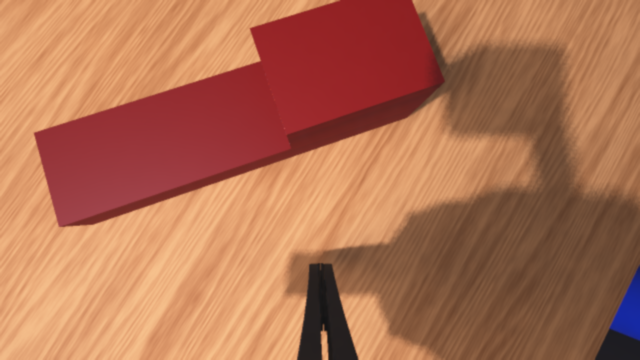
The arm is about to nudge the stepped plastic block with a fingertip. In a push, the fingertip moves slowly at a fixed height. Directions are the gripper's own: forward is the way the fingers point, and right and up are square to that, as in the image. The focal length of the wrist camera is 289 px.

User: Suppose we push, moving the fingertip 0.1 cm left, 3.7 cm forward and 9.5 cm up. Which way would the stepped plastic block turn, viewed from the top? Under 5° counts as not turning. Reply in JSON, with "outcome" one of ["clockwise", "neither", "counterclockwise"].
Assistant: {"outcome": "counterclockwise"}

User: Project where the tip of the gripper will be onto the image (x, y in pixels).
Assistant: [317, 40]

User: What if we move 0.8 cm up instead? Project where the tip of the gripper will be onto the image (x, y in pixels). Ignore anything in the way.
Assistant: [320, 250]

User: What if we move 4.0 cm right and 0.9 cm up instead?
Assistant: [415, 248]

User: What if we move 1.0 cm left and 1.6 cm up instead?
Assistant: [295, 234]

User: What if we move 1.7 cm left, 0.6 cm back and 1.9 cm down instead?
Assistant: [279, 318]
